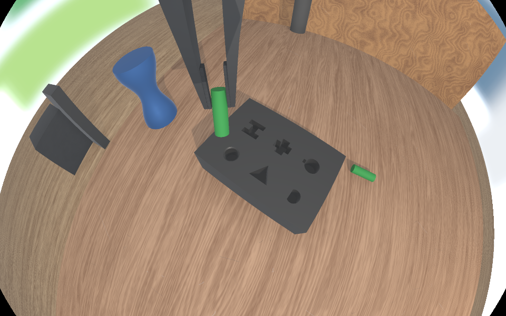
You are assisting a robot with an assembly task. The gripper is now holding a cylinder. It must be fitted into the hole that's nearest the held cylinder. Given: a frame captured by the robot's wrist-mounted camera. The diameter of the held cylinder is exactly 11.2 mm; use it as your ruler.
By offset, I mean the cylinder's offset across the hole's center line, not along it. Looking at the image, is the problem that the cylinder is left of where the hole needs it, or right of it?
It's left of it.
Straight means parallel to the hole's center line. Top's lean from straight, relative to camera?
25° away from the camera.
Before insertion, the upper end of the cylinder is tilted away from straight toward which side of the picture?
Right
